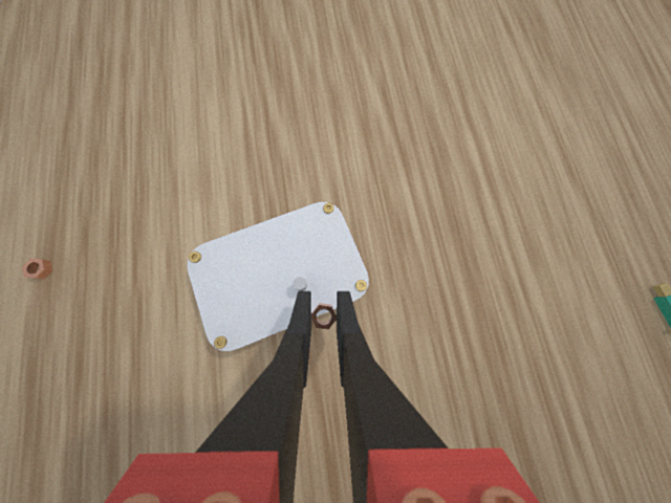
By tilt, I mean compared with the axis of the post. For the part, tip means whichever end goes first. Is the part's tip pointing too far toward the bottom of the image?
No
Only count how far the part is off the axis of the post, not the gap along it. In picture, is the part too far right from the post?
Yes
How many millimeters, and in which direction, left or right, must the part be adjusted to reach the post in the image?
11 mm, left
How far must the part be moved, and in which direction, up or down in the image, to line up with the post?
14 mm up
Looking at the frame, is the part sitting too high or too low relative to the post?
Too low
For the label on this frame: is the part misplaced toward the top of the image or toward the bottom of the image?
Bottom
